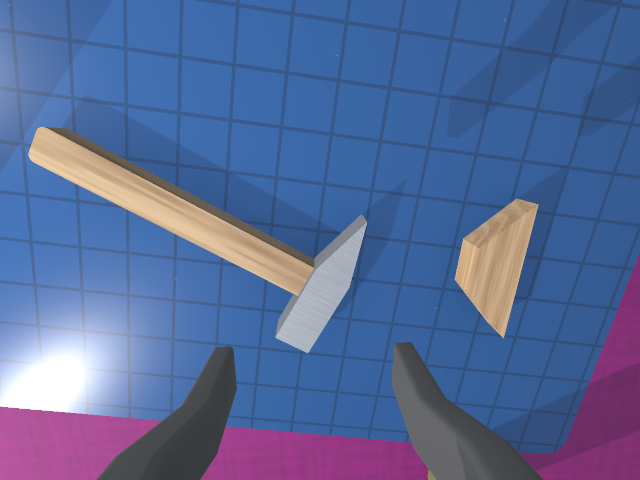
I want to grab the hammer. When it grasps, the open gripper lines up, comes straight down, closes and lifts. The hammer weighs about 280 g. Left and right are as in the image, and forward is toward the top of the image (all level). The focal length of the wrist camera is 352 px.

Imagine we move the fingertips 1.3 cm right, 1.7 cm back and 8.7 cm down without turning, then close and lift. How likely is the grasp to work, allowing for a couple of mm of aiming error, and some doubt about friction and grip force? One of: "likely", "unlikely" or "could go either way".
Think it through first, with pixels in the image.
Open fingertips: (286, 306) and (379, 304)
Their height above the table: 0.6 cm
Way in: a finger hits the hammer at (284, 332).
Answer: unlikely

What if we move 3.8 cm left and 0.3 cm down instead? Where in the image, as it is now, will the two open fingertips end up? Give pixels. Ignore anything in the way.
(135, 365) and (291, 361)

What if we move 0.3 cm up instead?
(233, 374) and (394, 369)

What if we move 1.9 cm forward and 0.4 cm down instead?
(234, 317) and (393, 313)

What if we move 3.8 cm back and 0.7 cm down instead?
(244, 437) and (384, 433)
